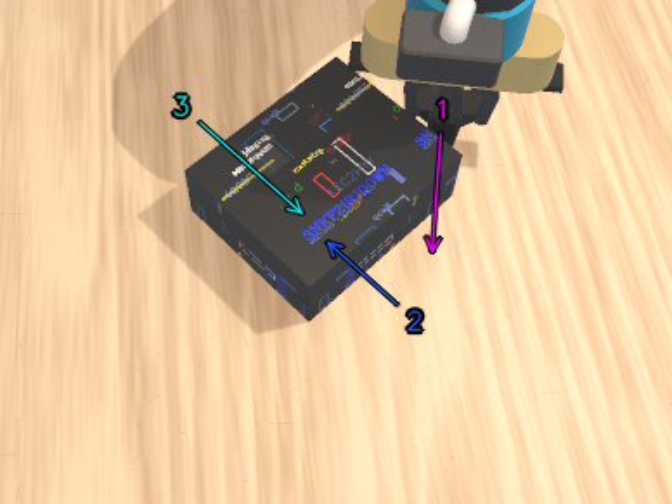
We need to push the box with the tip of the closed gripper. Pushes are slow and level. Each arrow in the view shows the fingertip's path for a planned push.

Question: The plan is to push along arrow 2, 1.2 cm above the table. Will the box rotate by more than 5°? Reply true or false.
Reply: true
